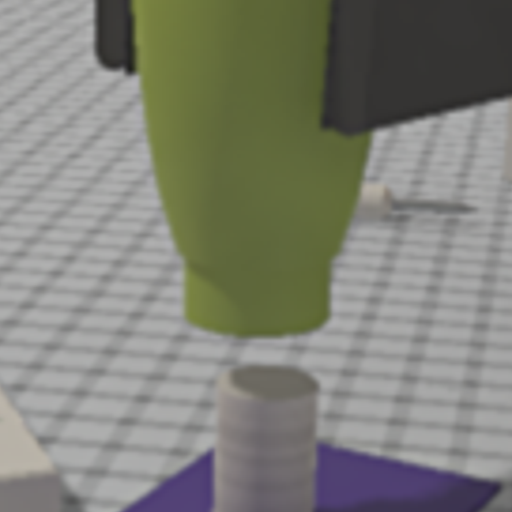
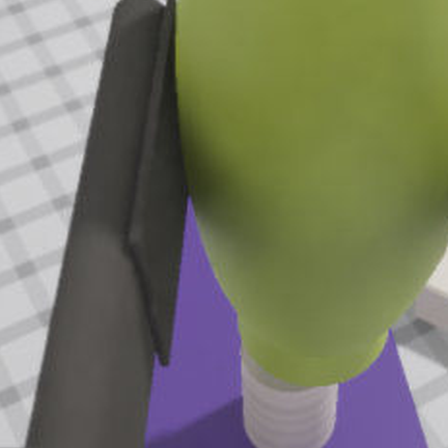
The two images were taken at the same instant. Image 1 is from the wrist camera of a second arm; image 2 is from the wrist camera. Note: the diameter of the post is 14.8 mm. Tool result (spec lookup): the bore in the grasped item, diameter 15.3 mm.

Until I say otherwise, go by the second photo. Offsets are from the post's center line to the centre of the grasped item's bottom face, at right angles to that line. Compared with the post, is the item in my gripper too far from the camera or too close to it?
It's too close to the camera.
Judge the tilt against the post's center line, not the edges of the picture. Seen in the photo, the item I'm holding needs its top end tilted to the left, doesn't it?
Yes
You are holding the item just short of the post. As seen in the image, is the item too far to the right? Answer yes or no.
Yes
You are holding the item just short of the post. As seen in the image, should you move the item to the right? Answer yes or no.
No
